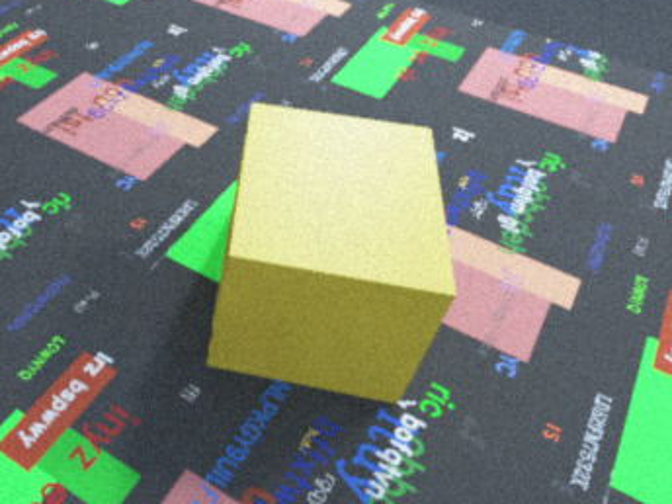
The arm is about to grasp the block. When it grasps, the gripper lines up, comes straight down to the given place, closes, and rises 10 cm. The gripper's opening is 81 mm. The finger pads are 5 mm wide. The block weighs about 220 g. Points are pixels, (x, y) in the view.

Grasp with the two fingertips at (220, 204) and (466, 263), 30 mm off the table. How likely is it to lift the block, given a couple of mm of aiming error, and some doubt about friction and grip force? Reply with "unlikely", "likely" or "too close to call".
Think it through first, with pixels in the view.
Way in: clear.
The fingers overlap it by 22 mm from their tips.
Width at the pads: 61 mm
Once gripped, the pads press on it about 5° from head-on.
Weight: about 220 g
Center of mass: (320, 244), 4 mm horizontally from the middle of where it's gripped
The pads can hold that.
Answer: likely
